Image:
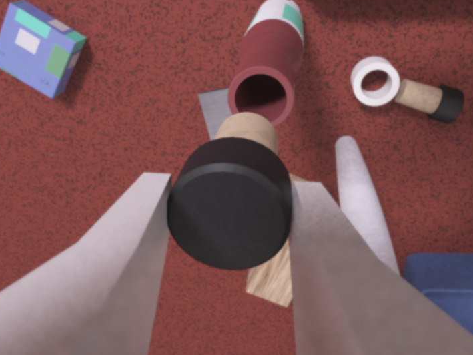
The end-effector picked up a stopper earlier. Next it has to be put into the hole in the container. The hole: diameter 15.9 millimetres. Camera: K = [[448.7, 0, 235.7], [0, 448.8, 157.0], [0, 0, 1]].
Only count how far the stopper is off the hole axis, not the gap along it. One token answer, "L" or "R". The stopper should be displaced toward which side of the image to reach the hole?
R
